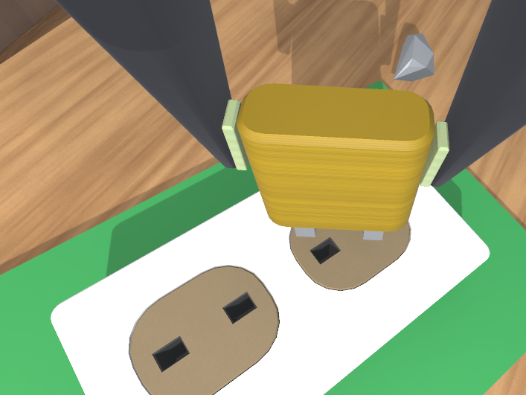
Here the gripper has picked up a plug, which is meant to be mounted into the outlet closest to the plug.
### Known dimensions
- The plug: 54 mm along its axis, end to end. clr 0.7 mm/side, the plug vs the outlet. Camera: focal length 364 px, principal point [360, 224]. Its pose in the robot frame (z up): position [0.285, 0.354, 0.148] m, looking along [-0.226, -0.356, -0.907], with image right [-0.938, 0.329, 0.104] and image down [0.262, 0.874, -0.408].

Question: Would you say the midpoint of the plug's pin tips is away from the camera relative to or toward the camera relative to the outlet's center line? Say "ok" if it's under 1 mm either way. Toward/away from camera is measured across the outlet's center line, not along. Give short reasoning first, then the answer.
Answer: Leading end at [339, 233], outlet at [351, 232]
Gap along the axis ≈ 2.5 mm
Pushed straight in, it lands at [339, 236]
Its miss has a component of 5.8 px toward the camera
Scale that way ≈ 2.69 px/mm
Offset = 5.8 / 2.69 = 2.2 mm
Final answer: toward

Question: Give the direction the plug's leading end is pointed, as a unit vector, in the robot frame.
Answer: [-0.03, 0.11, -0.99]

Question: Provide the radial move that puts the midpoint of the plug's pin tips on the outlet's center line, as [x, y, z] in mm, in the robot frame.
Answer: [-4.5, -0.1, 0.0]

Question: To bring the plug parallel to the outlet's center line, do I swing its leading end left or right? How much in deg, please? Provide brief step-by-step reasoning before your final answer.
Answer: Leading end at [339, 233]
50 mm back along its center line: [337, 124]
If it were straight, that would be at [352, 141]
The difference has a component of 18.3 px left
At about 4.71 px/mm, that's 18.3 / 4.71 = 3.9 mm
Its upper end leans asin(3.9 / 50) = 4° that way, so its leading end points right
Final answer: left, 4 degrees

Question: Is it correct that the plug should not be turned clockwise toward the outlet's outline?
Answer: Yes

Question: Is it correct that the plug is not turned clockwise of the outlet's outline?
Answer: No

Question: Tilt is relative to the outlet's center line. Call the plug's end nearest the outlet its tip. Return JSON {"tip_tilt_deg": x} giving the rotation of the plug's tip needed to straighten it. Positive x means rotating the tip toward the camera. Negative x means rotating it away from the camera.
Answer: {"tip_tilt_deg": -5}

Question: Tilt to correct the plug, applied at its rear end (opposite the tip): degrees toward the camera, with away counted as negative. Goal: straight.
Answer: 5°

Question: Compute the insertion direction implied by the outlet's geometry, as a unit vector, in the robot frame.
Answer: [0.00, 0.00, -1.00]

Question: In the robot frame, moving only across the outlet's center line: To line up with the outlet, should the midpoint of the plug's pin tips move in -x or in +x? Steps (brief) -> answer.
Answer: Move right ≈ 3.9 mm, along [-0.89, 0.46, 0.00]
Move away from the camera ≈ 2.1 mm, along [-0.46, -0.89, 0.00]
x: 3.9 × -0.89 + 2.1 × -0.46 = -4.4 mm
Final answer: -x

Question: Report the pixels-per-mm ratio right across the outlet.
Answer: 2.9

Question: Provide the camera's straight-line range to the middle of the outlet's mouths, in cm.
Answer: 12.5 cm

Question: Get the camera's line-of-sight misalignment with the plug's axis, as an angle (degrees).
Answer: 28 degrees

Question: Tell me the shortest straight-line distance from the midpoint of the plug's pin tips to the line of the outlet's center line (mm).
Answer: 4.5 mm
